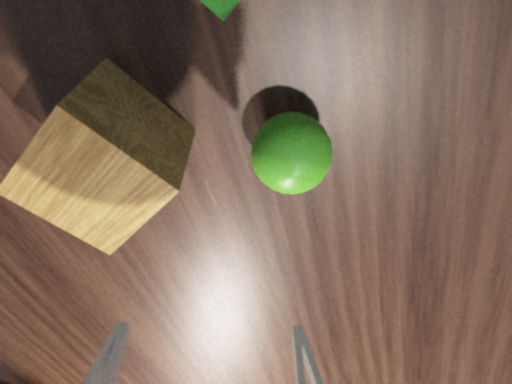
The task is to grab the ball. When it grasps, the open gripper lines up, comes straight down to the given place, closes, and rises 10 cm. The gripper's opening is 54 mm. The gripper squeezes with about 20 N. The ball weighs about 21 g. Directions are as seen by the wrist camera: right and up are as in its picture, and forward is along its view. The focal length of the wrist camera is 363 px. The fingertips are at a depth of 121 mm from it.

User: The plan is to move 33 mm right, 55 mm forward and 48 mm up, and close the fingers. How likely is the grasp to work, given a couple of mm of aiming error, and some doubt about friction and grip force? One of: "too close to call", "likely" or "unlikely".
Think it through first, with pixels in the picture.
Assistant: Open fingertips: (236, 184) and (347, 188)
Their height above the table: 35 mm
Way in: clear.
The fingers overlap it by 4 mm from their tips.
They meet a corner or a slope.
That's too steep for friction to hold.
Answer: unlikely
